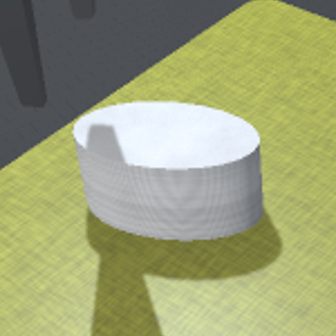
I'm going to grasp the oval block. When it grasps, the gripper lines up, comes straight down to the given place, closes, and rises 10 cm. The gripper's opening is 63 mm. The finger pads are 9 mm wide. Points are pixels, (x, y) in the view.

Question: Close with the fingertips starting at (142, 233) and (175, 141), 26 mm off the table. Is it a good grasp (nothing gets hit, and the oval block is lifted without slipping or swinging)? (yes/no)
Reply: no
